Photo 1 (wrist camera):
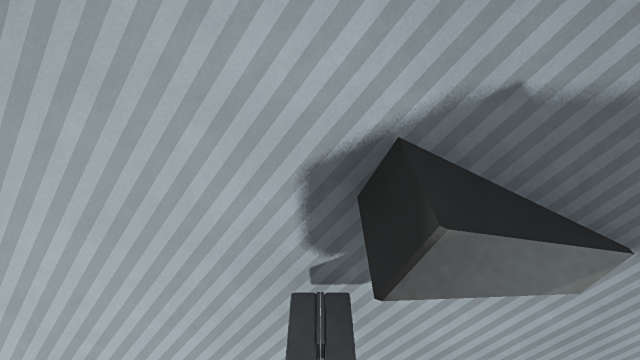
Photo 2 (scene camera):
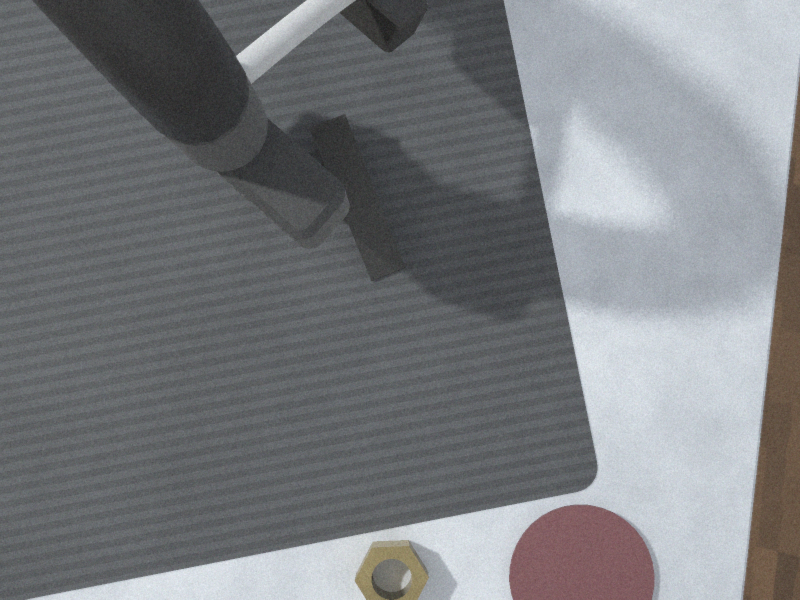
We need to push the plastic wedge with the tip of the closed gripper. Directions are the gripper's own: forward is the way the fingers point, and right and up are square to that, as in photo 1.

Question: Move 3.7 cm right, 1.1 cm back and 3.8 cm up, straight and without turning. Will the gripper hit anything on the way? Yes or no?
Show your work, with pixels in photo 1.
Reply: Path of the gripper's tip: [320, 300] to [460, 242]
Height above the table: 0.8 cm to 2.0 cm
After 3.5 cm, a finger hits the plastic wedge at [435, 257].
Answer: Yes

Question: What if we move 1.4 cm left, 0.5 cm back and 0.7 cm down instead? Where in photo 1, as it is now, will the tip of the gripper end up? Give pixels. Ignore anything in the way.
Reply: [280, 325]
